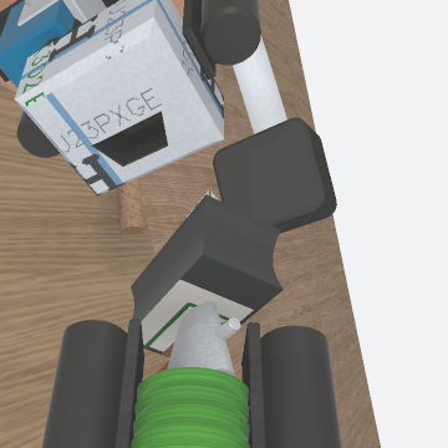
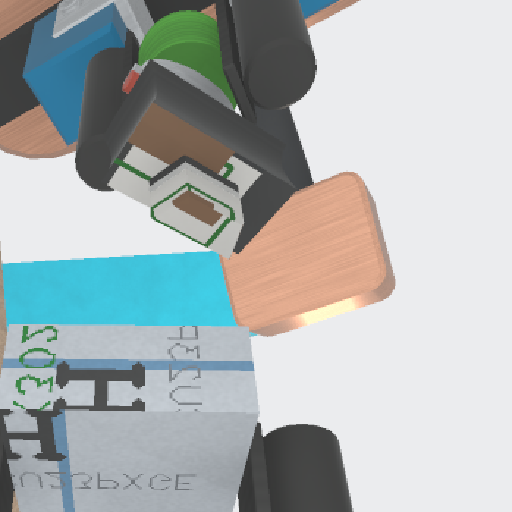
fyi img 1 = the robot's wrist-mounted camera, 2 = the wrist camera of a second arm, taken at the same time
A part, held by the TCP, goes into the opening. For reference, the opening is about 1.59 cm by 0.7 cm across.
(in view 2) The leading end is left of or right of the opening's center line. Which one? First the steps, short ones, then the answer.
Leading end at (204, 225), opening at (129, 361)
Gap along the axis ≈ 18.3 mm
Pushed straight in, it lands at (211, 314)
Its miss has a component of 82.6 px right
Scale that way ≈ 7.33 px/mm
Offset = 82.6 / 7.33 = 11.3 mm
Answer: right
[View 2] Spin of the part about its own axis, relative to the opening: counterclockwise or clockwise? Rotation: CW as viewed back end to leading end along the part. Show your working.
Across its leading end, its midline runs from (165, 205) to (240, 245)
Matched to the opening, that would run from (157, 226) to (250, 225)
So it's rolled about 31° counterclockwise
Answer: counterclockwise
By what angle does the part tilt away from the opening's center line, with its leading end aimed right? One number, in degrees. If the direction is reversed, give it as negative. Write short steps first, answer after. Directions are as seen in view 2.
Leading end at (204, 225)
50 mm back along its center line: (185, 59)
If it were straight, that would be at (190, 57)
The difference has a component of 5.2 px left
At about 5.38 px/mm, that's 5.2 / 5.38 = 1.0 mm
Its back end leans asin(1.0 / 50) = 1° that way, so its leading end points right
Answer: 1
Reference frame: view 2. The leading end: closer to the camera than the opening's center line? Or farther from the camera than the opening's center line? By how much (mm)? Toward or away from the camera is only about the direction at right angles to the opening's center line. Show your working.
View 2: leading end at (204, 225), opening at (129, 361)
View 1: leading end at (202, 220), opening at (135, 143)
Let g be the gap along the axis, d the offset away from view 2's camera, and s the offset to the right in view 2
s ≈ 11.3 mm
In view 2 it looks 19.8 mm out along the axis: 0.74 g - 0.67 d + 0.05 s = 19.8
In view 1 it looks 14.1 mm across the axis (right is positive): -0.56 d + 0.83 s = 14.1
Solving: g = 18.4 mm, d = -8.4 mm
Answer: closer, 8.4 mm
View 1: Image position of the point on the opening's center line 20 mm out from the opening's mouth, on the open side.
(126, 213)
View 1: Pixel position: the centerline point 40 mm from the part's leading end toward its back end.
(192, 412)
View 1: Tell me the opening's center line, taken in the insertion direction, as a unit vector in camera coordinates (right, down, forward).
[0.07, -0.83, 0.55]
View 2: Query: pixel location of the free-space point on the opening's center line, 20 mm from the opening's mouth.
(131, 268)
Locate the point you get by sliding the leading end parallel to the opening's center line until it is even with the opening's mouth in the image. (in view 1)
(203, 156)
